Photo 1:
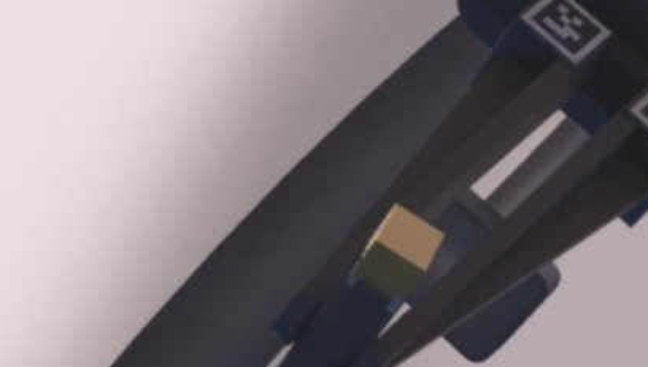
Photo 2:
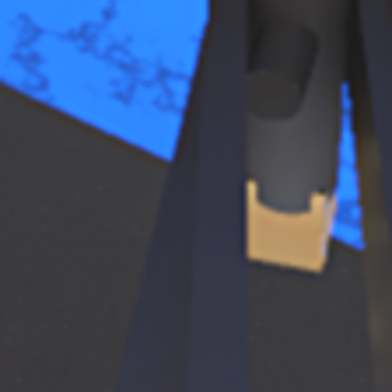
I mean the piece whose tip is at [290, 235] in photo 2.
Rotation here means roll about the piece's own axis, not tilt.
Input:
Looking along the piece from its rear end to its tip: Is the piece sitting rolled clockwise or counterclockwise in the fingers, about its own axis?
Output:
Clockwise
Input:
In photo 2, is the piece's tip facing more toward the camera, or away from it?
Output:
Away
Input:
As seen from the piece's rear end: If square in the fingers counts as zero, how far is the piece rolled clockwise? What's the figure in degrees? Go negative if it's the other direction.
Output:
14
